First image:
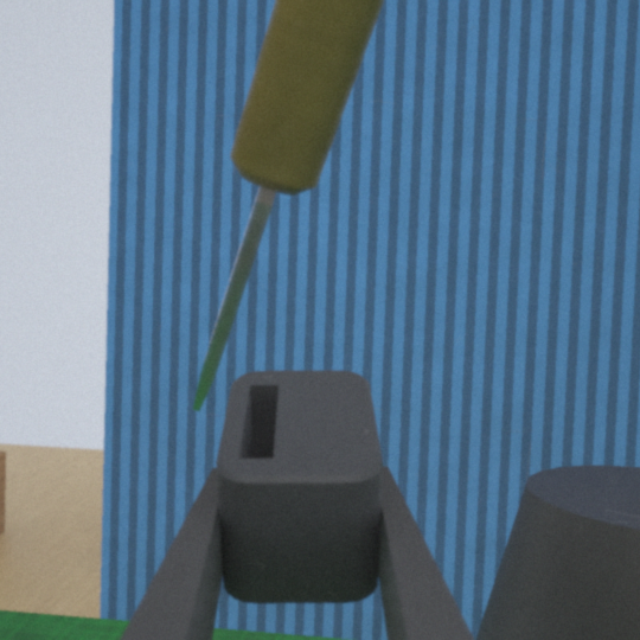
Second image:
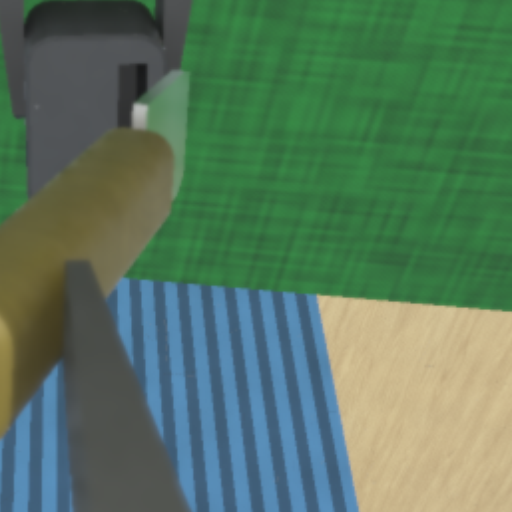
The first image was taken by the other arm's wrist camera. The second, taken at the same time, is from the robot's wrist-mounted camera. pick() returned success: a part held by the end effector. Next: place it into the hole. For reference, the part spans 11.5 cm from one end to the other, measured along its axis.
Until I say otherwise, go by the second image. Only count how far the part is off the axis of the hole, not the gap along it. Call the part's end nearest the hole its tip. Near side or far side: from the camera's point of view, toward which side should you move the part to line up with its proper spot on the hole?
Far side

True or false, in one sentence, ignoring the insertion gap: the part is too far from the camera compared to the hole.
False, it is not too far from the camera.

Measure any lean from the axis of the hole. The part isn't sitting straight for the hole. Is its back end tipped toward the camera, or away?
Toward

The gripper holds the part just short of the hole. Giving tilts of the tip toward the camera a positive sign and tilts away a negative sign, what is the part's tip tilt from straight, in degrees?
-14°

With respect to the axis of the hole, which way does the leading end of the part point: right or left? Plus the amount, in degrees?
16° right

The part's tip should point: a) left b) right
a

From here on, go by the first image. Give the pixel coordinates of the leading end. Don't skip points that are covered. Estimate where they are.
(206, 374)

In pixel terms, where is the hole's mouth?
(260, 418)

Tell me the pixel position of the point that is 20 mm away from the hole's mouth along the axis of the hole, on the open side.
(257, 311)

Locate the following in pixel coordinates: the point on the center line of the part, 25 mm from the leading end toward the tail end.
(249, 242)

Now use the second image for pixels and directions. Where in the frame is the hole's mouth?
(132, 127)

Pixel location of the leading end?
(183, 123)

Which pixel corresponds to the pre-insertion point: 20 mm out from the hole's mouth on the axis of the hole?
(142, 170)

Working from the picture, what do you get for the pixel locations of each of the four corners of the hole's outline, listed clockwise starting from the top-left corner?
(118, 64), (147, 63), (145, 188), (117, 188)

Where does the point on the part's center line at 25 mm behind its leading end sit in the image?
(152, 157)

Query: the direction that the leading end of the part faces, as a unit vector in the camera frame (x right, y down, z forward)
[0.35, -0.19, 0.92]

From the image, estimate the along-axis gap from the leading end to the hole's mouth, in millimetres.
11.0

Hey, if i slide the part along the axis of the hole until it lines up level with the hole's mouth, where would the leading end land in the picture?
(176, 101)

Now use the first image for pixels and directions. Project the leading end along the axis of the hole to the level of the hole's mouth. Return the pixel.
(210, 434)

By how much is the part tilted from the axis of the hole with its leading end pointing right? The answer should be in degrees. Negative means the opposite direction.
-18

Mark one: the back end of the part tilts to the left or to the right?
right

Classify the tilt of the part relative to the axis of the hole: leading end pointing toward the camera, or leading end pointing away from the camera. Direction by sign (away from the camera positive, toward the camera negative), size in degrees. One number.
11

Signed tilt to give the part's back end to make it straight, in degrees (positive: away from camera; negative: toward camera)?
+11°
